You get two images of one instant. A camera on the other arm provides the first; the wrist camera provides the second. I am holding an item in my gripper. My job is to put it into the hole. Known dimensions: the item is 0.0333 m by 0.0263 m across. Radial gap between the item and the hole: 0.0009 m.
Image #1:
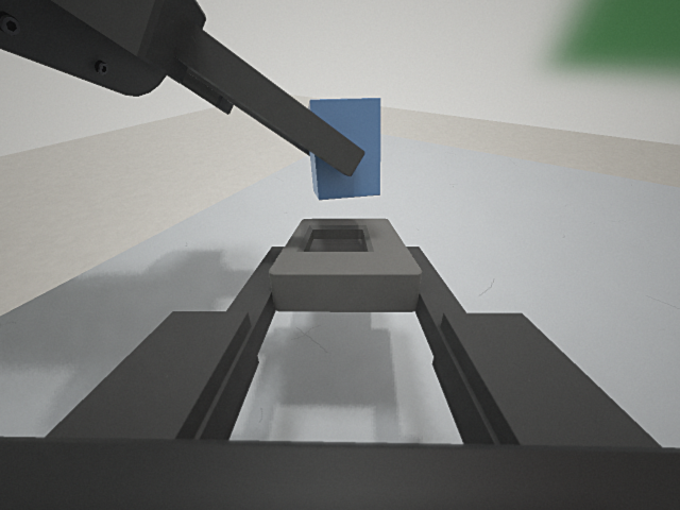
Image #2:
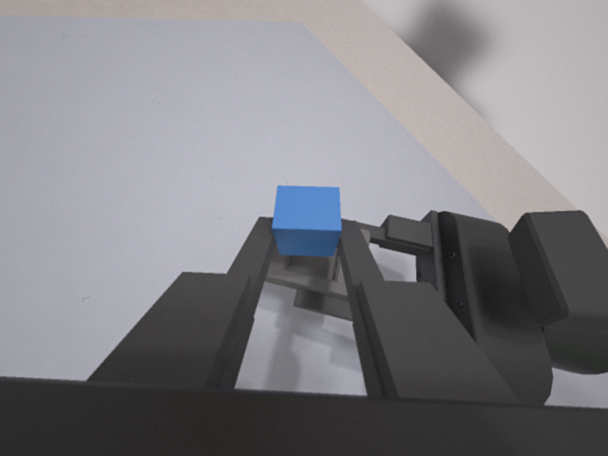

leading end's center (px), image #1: [342, 193]
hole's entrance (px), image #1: [336, 236]
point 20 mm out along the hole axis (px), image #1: [336, 194]
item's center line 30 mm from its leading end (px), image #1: [339, 122]
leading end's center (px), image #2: [307, 236]
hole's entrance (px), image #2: [314, 255]
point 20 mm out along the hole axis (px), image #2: [316, 242]
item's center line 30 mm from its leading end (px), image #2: [307, 212]
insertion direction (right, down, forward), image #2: [-0.03, 0.51, 0.86]
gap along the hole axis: 20 mm
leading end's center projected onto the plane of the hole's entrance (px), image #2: [306, 249]
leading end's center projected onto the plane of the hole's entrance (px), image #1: [343, 232]
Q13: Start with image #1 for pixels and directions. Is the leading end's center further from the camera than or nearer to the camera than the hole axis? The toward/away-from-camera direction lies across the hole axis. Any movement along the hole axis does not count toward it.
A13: further
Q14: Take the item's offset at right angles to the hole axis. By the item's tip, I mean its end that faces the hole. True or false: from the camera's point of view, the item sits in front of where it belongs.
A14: False
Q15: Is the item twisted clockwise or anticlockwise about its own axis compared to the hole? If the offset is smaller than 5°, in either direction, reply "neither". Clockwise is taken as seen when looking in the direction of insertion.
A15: anticlockwise
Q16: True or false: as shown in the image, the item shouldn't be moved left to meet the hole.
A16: False
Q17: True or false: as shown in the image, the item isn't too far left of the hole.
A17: True
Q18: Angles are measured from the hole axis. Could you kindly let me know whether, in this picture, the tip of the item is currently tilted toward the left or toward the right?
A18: The tip is tilted toward the right.
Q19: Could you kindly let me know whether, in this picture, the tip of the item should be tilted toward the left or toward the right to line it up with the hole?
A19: The tip should be tilted toward the left.
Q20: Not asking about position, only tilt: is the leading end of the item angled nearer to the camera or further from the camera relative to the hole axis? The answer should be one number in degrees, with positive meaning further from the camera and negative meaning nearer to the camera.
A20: -2
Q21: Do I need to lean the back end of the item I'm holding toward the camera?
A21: Yes.
